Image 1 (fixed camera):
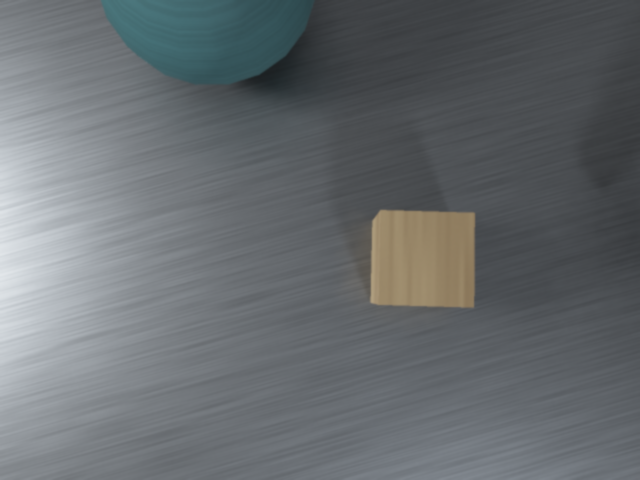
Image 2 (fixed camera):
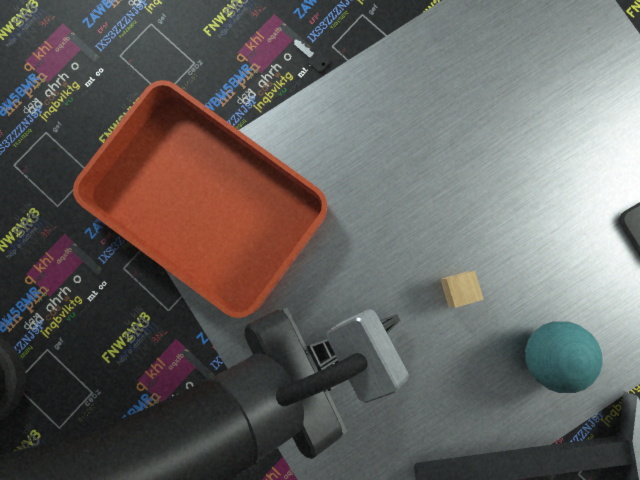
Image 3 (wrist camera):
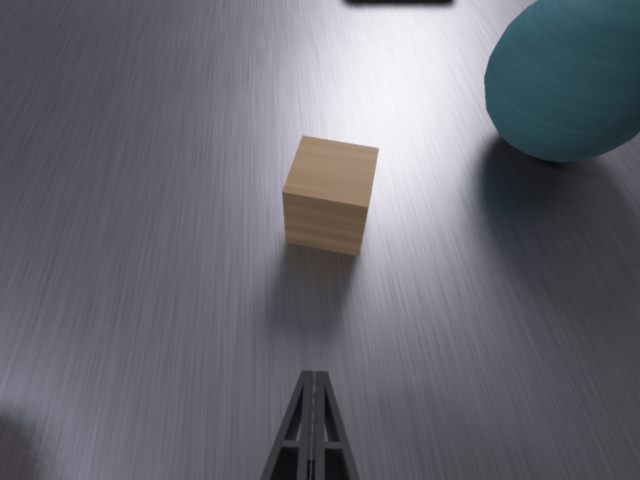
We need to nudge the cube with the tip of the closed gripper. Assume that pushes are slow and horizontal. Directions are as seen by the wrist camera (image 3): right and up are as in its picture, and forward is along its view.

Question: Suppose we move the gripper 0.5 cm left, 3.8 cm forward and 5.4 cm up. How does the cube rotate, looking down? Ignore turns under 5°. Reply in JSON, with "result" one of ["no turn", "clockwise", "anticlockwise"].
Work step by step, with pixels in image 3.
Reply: The push goes from [314, 385] to [300, 195].
In image 3, it goes mostly up.
The center of mass is at [331, 196]. Projected to the push's height, it's at [331, 186].
The push's line passes left of the center of mass.
Pushing up, left of the center of mass, turns it clockwise.
Answer: {"result": "clockwise"}
